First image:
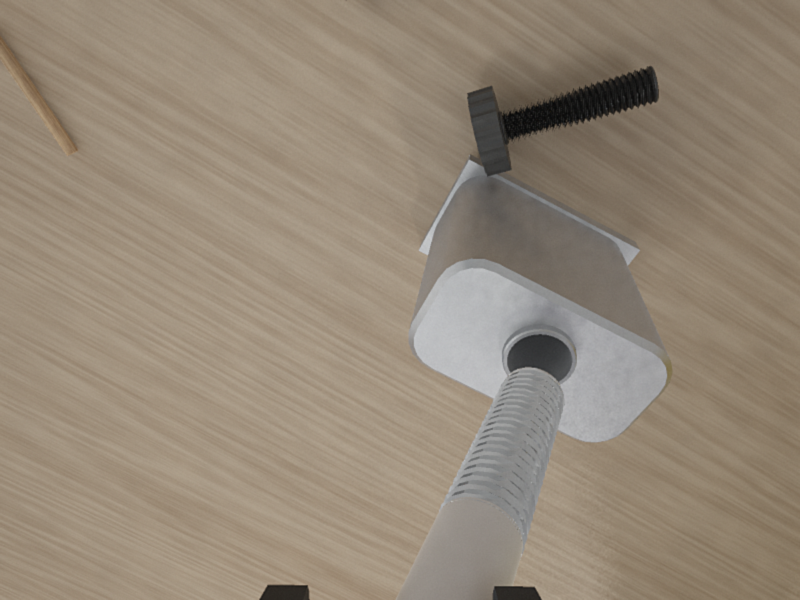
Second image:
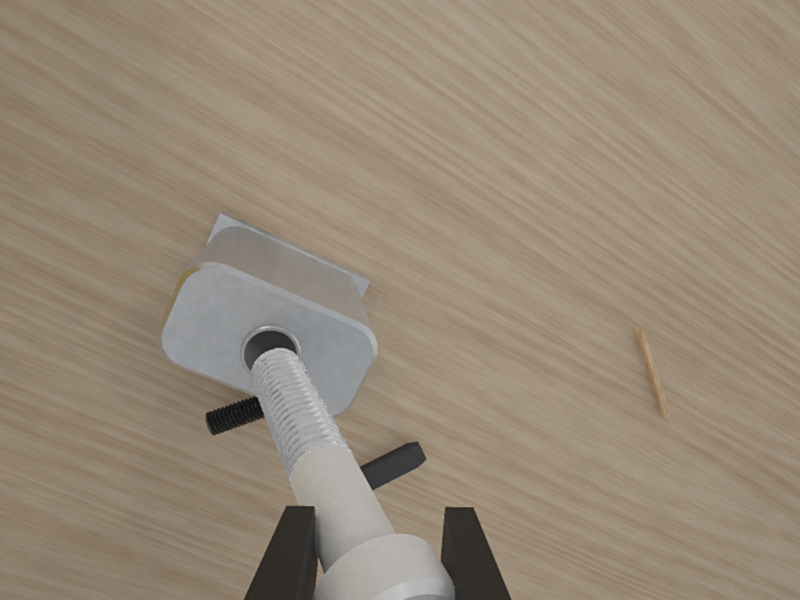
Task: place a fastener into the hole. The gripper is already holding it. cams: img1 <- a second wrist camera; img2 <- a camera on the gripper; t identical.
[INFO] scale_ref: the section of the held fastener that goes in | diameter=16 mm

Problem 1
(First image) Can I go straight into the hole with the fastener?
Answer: Not yet. Tilt the fastener's tail end 13 degrees right and 9 degrees away from the camera, pivoting on its tip. Shift the fastener 2.5 mm right. Then push it straight in.
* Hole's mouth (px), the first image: (539, 361)
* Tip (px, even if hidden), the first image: (532, 394)
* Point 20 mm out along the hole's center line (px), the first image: (544, 409)
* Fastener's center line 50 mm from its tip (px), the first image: (479, 533)
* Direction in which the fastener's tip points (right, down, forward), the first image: [0.38, -0.34, 0.86]
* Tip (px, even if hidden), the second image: (276, 370)
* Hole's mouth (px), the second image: (270, 354)
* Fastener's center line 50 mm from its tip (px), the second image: (322, 471)
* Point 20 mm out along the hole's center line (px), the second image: (267, 379)
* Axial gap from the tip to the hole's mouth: 14.4 mm
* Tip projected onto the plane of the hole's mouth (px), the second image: (278, 353)
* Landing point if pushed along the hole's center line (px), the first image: (529, 361)

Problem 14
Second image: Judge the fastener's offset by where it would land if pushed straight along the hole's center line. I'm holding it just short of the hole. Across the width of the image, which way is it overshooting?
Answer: To the right.
